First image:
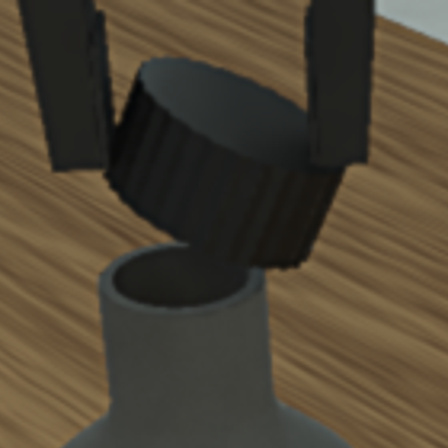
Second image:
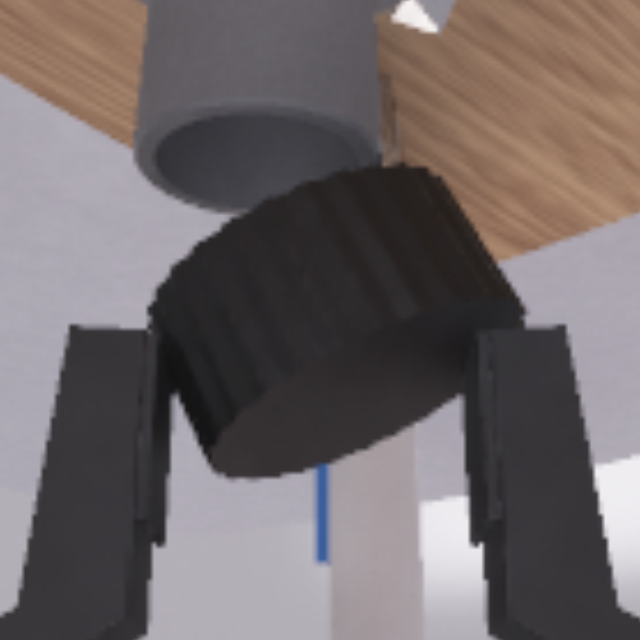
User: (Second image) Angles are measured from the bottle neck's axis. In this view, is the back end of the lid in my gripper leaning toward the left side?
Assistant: No
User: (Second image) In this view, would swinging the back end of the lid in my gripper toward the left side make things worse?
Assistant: No
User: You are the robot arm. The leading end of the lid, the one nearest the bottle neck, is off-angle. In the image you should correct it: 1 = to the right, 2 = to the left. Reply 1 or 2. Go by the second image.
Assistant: 1
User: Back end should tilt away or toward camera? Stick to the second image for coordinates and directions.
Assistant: away
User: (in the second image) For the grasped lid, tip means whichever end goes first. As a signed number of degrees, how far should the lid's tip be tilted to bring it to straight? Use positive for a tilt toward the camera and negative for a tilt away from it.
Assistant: +4.4°
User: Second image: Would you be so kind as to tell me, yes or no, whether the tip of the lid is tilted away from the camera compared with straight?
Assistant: Yes
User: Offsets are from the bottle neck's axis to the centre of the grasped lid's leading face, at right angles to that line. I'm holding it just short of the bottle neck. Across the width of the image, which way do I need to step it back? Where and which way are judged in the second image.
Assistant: To the left.
